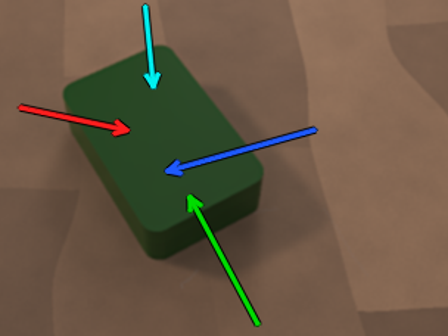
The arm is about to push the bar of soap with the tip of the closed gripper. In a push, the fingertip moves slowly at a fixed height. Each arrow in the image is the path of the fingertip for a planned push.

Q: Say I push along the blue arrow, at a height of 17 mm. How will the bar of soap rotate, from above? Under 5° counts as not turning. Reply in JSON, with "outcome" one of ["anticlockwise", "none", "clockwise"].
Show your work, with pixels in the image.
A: The push goes from [314, 129] to [167, 171].
In the image, it goes mostly left.
The center of mass is at [159, 146]. Projected to the push's height, it's at [159, 140].
The push's line passes below the center of mass.
Pushing left, below the center of mass, turns it clockwise.
Answer: {"outcome": "clockwise"}
